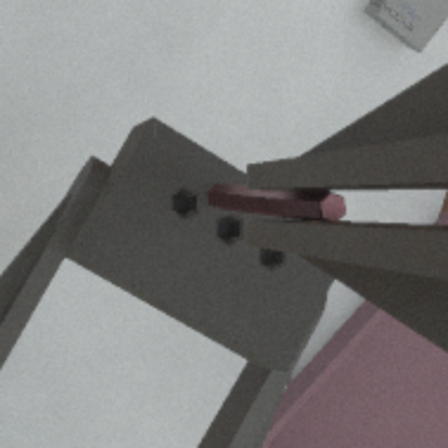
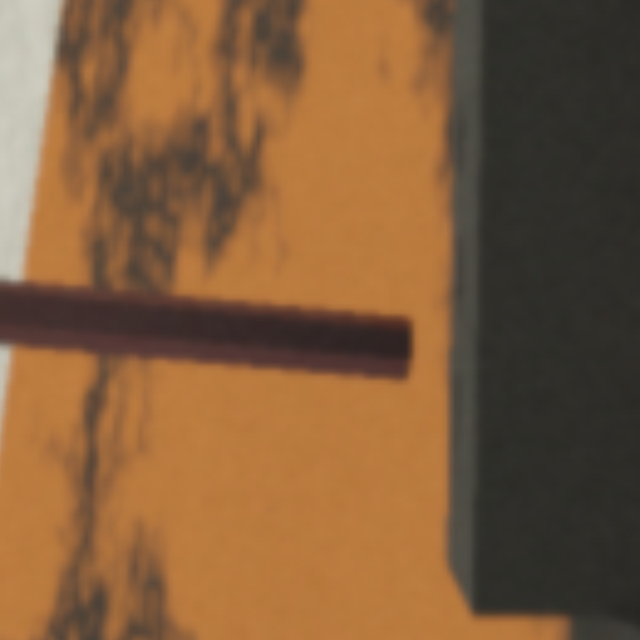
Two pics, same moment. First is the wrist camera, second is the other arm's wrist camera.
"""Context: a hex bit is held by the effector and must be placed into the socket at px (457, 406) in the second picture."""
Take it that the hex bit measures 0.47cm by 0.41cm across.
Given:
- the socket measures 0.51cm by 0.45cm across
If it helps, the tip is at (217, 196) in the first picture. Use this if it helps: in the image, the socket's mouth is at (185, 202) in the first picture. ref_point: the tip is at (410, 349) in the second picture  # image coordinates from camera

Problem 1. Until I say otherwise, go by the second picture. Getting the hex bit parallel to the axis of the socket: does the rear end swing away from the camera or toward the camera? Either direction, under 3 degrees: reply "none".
Away
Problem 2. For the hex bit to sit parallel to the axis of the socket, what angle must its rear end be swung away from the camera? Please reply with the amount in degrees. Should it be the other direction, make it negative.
4
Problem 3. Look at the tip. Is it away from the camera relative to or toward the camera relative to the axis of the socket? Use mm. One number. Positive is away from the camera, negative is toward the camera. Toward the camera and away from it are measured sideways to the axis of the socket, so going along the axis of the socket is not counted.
3.1
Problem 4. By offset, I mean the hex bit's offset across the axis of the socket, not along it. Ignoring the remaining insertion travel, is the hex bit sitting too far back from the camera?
Yes.
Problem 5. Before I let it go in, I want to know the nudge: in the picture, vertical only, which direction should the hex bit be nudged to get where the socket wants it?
Down
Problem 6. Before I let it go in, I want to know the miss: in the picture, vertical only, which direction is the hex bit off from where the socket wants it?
Up
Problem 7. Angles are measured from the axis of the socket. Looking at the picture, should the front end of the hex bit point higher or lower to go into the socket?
higher
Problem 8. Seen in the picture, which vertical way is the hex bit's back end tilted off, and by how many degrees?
Up, 5°
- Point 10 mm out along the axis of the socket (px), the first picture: (201, 199)
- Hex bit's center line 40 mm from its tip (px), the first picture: (309, 205)
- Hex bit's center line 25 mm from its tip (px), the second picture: (50, 316)
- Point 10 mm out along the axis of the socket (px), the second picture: (313, 405)
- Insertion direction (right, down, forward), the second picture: [0.98, 0.01, 0.17]
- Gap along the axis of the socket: 3.2 mm
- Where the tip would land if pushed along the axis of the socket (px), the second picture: (455, 349)
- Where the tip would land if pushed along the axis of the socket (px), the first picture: (212, 197)
